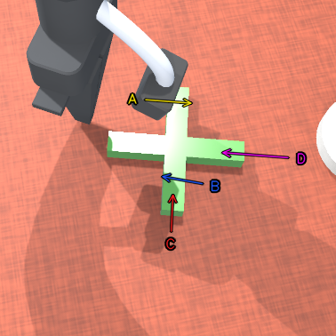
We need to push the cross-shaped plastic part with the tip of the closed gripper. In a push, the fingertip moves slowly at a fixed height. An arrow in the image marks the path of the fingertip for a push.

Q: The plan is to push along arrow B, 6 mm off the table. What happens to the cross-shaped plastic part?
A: It slides, and turns clockwise by about 25° (seen from above).

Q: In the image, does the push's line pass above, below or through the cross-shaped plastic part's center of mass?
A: Below it

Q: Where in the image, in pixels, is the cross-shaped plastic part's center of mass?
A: [175, 149]

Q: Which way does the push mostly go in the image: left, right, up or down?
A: left

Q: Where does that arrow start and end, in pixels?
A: From [202, 183] to [162, 176]
